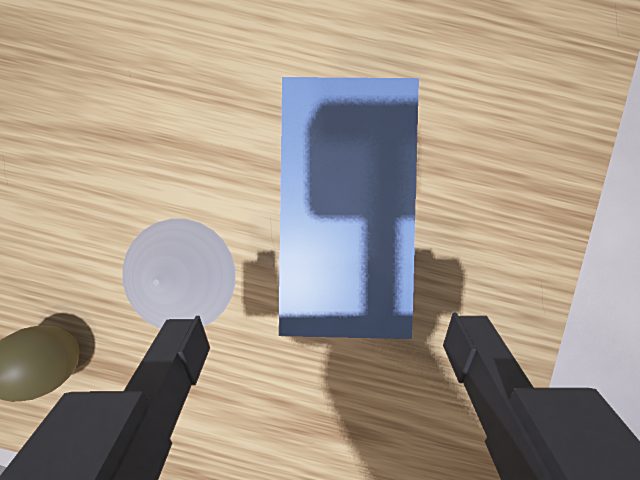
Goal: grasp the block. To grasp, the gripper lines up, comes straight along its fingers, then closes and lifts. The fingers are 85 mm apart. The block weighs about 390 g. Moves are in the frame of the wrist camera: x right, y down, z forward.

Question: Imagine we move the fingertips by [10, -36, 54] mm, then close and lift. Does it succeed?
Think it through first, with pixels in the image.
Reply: Open fingertips: [263, 233] and [420, 230]
Their height above the table: 36 mm
Way in: clear.
The fingers overlap it by 35 mm from their tips.
Width at the pads: 60 mm
Once gripped, the pads press on it head-on.
Weight: about 390 g
Center of mass: [343, 213]
The pads can hold that.
Answer: Yes
